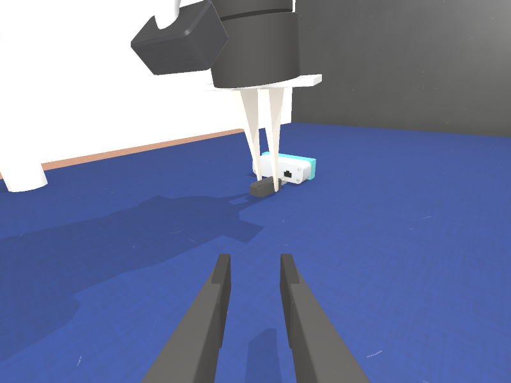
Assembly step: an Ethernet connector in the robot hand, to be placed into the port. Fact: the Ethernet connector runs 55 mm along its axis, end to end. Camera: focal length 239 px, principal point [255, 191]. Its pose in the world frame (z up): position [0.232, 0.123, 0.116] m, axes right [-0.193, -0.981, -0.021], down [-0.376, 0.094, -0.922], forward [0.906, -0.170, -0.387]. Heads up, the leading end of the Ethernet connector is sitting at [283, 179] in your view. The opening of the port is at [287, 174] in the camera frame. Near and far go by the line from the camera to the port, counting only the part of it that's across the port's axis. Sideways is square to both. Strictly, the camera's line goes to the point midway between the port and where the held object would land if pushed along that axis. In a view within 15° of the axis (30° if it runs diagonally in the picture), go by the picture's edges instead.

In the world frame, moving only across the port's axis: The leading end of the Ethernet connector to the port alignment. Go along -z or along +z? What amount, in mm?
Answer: +z, 2 mm

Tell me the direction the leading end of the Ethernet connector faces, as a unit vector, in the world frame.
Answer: [0.57, -0.82, -0.01]

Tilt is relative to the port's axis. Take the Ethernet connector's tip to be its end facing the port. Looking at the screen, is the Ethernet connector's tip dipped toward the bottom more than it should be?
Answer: Yes

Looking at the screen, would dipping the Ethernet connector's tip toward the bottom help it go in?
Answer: No

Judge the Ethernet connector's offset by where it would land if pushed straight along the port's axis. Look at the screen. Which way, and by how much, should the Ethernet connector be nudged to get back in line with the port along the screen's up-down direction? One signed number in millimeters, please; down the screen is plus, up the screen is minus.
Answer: -3 mm

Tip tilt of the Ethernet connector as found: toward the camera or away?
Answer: As found, the tip is tilted 6° toward the camera.

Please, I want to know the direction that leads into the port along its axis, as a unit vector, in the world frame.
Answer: [0.67, -0.75, 0.00]

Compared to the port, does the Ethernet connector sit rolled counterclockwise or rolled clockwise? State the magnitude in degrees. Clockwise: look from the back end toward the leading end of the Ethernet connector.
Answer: Hard to tell from this view: somewhere between 22° clockwise and 11° counterclockwise. A closer look or another angle would help.
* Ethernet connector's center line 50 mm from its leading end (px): [256, 190]
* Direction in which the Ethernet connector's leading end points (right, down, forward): [0.70, -0.28, 0.66]
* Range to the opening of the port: 32.9 cm
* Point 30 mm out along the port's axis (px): [275, 181]
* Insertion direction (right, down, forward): [0.60, -0.32, 0.73]
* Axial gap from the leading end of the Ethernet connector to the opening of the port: 16 mm
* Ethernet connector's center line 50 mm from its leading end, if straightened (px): [261, 191]
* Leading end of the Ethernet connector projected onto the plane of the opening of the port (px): [289, 176]
